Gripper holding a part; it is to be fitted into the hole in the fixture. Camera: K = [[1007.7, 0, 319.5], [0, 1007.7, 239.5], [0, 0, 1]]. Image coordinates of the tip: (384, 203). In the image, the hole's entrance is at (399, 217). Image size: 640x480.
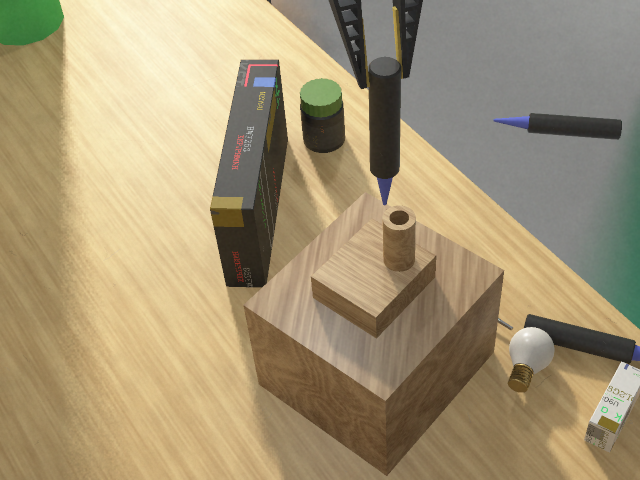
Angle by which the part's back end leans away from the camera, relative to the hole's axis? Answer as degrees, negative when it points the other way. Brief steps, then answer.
Tip at (384, 203)
50 mm back along its center line: (384, 141)
If it were straight, that would be at (383, 140)
The difference has a component of 0.8 px toward the camera
At about 1.3 px/mm, that's 0.8 / 1.3 = 0.6 mm
Its back end leans asin(0.6 / 50) = 1° that way, so its tip points away from the camera
=> -1
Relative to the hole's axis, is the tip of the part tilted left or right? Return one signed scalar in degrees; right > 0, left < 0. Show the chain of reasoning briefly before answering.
Tip at (384, 203)
50 mm back along its center line: (384, 141)
If it were straight, that would be at (383, 140)
The difference has a component of 1.0 px right
At about 1.87 px/mm, that's 1.0 / 1.87 = 0.5 mm
Its back end leans asin(0.5 / 50) = 1° that way, so its tip points left
=> -1
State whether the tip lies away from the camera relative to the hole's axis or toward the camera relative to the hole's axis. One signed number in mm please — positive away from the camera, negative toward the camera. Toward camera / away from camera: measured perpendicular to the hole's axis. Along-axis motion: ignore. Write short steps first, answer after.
Tip at (384, 203), hole at (399, 217)
Gap along the axis ≈ 8.1 mm
Pushed straight in, it lands at (384, 213)
Its miss has a component of 4.4 px away from the camera
Scale that way ≈ 1.29 px/mm
Offset = 4.4 / 1.29 = 3.4 mm
=> 3.4
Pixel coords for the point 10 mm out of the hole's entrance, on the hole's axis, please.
(399, 206)
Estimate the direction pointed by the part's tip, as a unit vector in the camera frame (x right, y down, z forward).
[0.05, 0.64, 0.76]
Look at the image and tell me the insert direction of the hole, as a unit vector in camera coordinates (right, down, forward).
[0.06, 0.65, 0.76]
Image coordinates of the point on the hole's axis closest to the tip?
(399, 208)
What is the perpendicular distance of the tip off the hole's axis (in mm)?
8.9 mm
